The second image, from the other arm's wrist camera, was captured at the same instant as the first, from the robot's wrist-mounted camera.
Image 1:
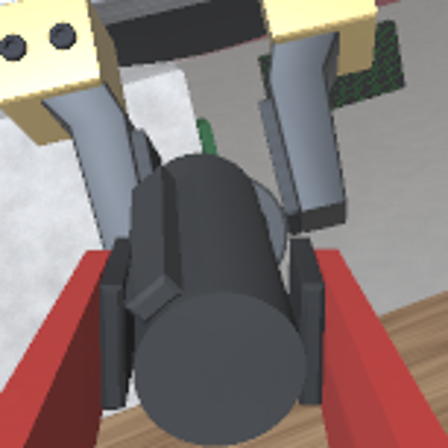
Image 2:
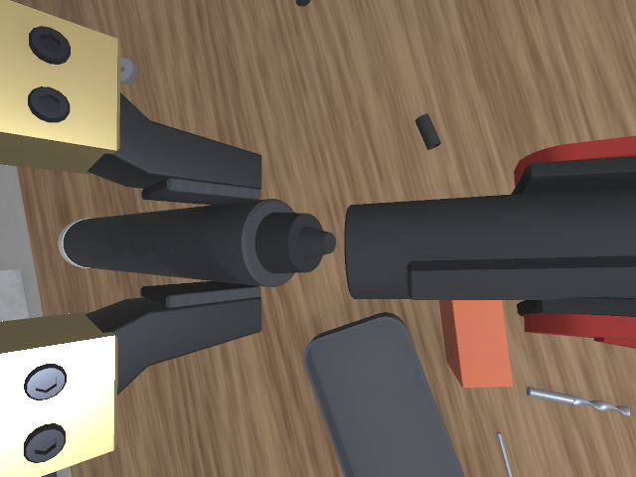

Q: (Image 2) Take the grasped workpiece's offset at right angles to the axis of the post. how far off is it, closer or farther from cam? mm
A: closer, 3.6 mm

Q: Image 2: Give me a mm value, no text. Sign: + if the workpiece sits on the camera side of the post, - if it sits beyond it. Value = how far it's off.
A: 3.6

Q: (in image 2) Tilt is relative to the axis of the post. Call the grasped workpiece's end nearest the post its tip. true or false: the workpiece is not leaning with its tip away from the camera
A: true

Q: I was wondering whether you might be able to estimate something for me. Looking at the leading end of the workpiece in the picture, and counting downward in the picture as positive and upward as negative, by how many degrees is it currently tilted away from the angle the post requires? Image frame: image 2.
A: +2°

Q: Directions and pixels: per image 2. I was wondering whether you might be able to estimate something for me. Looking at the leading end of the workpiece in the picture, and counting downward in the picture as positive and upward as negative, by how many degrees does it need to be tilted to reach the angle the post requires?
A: -2°

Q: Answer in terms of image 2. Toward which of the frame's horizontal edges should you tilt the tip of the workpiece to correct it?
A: Toward the top edge

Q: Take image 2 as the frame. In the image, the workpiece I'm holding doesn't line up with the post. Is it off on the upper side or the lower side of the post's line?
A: lower

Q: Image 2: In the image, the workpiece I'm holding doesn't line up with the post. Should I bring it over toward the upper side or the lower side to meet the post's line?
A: upper

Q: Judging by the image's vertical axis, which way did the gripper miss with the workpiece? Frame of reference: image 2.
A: Down
